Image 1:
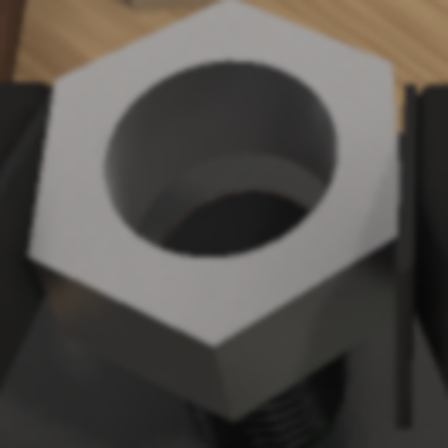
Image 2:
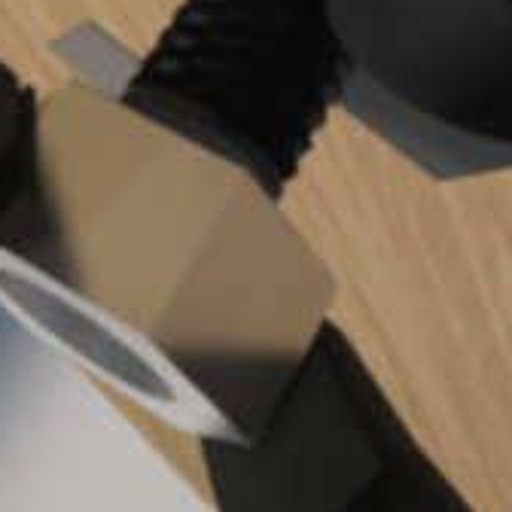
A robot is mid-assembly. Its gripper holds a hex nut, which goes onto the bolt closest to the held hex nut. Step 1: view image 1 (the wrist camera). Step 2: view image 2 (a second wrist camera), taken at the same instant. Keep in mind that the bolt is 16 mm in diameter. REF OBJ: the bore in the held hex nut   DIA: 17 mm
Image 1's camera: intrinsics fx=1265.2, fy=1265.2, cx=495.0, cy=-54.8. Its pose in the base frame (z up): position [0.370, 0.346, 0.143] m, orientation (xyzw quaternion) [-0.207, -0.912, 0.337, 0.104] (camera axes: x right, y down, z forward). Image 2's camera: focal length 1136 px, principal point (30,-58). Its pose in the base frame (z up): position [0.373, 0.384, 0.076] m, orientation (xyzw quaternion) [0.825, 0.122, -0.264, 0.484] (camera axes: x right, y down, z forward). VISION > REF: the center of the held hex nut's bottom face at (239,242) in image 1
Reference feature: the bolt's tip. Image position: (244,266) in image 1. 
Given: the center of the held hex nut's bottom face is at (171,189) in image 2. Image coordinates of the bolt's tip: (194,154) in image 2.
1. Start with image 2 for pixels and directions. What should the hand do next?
It's lined up and straight, so guide it straight on.
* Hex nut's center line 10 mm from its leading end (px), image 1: (227,178)
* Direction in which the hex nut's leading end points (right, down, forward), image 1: [-0.06, 0.66, 0.75]
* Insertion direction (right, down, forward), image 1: [-0.05, 0.66, 0.75]
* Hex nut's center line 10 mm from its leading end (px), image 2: (105,295)
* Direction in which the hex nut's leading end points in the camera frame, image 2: [0.56, -0.73, 0.39]
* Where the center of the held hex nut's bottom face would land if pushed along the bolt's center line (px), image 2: (192,155)
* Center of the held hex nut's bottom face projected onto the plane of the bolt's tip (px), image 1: (244,262)
